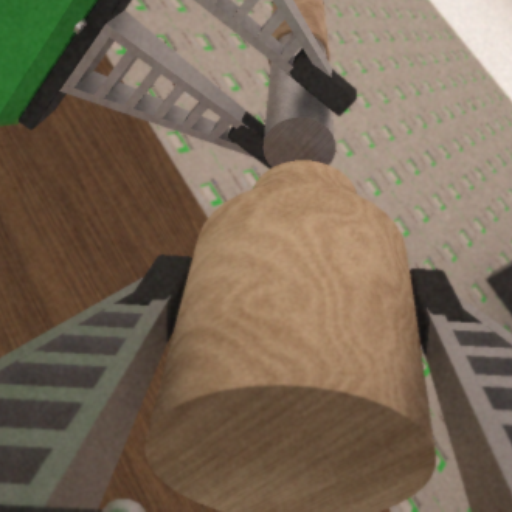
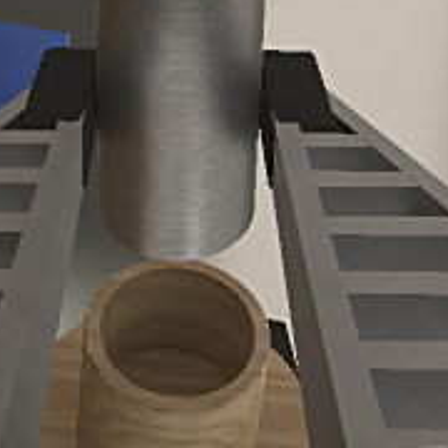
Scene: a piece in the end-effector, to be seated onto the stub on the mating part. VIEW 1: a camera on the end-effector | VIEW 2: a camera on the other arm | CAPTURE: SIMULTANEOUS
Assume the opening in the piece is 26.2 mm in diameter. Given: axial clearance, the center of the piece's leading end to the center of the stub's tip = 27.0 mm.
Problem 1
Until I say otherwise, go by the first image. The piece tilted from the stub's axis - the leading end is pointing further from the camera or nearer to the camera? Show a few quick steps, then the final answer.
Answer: Leading end at (304, 201)
50 mm back along its center line: (296, 354)
If it were straight, that would be at (307, 347)
The difference has a component of 7.8 px further from the camera
At about 2.86 px/mm, that's 7.8 / 2.86 = 2.7 mm
Its back end leans asin(2.7 / 50) = 3° that way, so its leading end points nearer to the camera
So: nearer
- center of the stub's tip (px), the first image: (299, 148)
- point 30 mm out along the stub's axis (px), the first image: (300, 206)
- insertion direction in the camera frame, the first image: [-0.02, -0.55, 0.84]
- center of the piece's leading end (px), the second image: (177, 327)
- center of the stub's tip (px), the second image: (177, 202)
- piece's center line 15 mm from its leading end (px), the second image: (170, 393)
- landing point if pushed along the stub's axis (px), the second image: (180, 196)
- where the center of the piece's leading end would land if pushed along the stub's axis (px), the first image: (303, 150)
